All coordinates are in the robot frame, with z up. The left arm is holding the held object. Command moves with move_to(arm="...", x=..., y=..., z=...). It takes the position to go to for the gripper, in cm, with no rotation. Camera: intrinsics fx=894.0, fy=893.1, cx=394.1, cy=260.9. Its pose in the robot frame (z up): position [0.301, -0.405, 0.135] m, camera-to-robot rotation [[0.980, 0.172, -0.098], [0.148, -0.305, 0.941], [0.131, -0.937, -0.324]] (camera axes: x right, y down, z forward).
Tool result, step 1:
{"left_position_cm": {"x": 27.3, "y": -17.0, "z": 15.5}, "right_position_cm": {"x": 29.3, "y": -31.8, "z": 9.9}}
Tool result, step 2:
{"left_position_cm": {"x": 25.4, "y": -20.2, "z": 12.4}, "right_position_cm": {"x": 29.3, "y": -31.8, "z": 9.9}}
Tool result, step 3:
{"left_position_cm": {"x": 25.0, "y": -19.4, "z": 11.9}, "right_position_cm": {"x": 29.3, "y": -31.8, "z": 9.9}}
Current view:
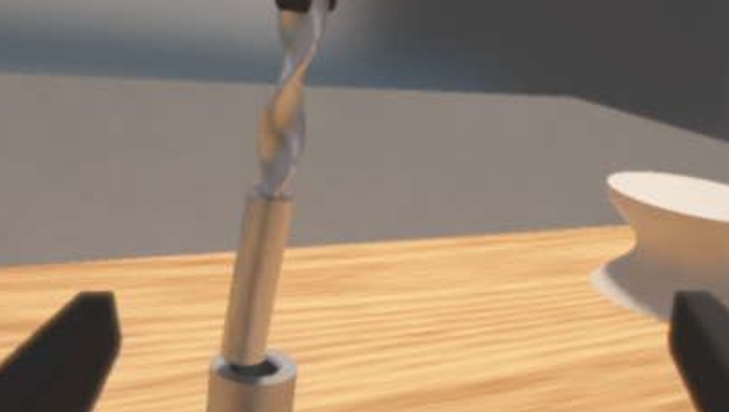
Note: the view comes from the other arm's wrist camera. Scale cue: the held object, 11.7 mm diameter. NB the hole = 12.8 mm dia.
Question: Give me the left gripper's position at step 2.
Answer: {"x": 25.4, "y": -20.2, "z": 12.4}
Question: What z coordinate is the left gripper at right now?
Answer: 11.9
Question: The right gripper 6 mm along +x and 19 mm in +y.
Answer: move_to(arm="right", x=29.9, y=-29.9, z=9.9)
